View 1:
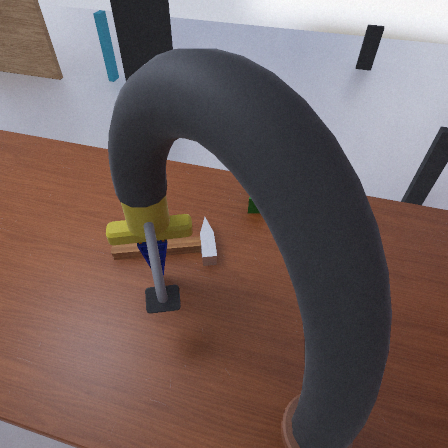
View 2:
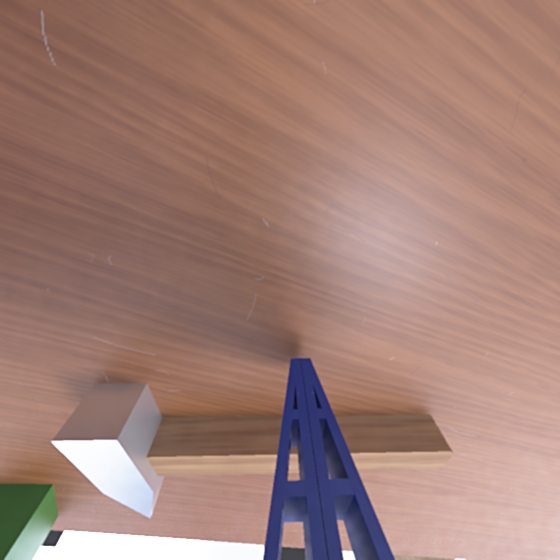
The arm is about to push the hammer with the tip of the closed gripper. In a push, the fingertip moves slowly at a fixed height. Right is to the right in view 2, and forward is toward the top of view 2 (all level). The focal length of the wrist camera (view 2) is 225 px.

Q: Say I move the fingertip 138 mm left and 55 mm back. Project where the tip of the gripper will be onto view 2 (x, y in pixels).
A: (51, 439)

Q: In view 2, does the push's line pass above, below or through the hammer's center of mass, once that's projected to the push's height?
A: Above it

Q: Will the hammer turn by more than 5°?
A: Yes
